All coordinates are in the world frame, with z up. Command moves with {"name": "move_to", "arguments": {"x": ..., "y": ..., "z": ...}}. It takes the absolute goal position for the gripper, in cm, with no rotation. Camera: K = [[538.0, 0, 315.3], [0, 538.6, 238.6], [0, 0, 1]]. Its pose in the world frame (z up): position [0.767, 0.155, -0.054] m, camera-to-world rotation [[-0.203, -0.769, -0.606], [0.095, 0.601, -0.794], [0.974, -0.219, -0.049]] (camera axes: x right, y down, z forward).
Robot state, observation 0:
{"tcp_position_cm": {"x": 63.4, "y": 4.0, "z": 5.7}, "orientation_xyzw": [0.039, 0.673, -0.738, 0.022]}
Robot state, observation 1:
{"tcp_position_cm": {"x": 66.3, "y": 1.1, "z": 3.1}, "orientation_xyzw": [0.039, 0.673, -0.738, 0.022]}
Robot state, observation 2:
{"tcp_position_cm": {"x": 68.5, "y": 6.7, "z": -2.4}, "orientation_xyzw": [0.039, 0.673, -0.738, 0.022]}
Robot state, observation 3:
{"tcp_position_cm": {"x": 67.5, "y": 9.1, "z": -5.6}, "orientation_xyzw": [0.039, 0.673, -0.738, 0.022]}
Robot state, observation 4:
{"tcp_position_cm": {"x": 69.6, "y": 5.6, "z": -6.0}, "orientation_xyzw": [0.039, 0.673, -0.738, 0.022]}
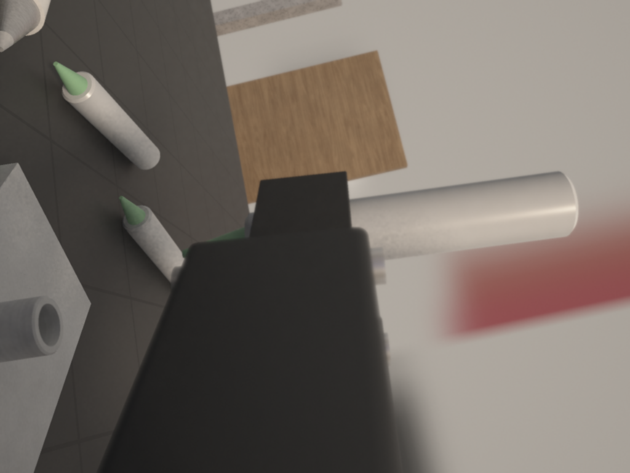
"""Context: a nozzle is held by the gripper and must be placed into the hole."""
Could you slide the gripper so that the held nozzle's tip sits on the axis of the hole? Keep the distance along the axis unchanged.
{"name": "move_to", "arguments": {"x": 68.9, "y": 6.5, "z": -6.1}}

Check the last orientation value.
[0.039, 0.673, -0.738, 0.022]

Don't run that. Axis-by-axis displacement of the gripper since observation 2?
{"x": 1.1, "y": -1.1, "z": -3.6}

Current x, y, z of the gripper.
{"x": 69.6, "y": 5.6, "z": -6.0}

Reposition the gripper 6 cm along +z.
{"name": "move_to", "arguments": {"x": 69.6, "y": 5.6, "z": 0.0}}
